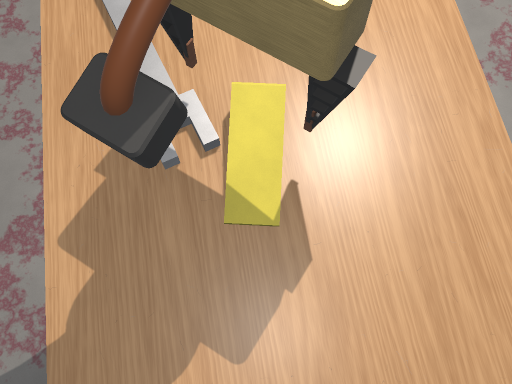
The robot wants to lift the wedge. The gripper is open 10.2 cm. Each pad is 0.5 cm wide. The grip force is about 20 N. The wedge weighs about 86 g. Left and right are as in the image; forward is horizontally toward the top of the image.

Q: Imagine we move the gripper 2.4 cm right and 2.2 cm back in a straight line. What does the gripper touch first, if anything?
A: Nothing
